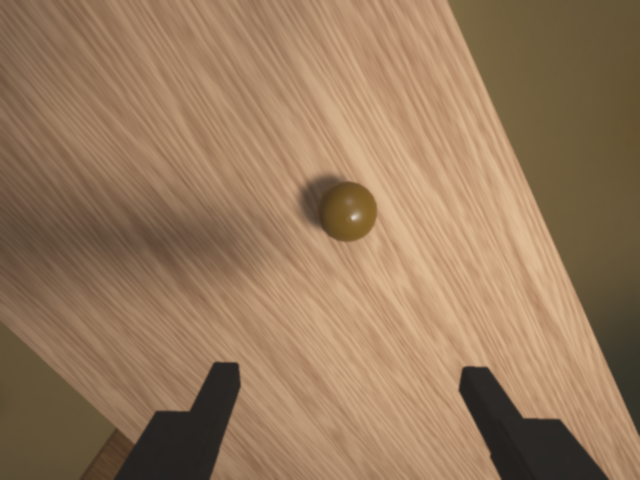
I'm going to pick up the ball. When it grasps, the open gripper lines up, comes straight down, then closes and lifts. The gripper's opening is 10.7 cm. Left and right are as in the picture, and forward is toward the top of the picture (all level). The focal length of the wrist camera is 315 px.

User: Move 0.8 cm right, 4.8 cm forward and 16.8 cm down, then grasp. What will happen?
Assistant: It's held firmly, and lifts cleanly.

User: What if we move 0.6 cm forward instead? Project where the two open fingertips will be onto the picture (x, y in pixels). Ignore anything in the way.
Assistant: (240, 362) and (460, 366)

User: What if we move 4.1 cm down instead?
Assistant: (257, 325) and (431, 328)

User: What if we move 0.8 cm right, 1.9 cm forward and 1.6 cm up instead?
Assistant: (246, 363) and (498, 368)

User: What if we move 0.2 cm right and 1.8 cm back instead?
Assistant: (247, 400) and (456, 404)

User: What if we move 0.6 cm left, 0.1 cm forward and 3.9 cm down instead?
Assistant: (247, 325) and (422, 328)

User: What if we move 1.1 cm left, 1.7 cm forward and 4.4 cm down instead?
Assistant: (240, 298) and (415, 301)

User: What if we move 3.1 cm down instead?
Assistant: (254, 335) and (437, 338)

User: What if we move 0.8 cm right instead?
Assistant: (257, 372) and (475, 376)
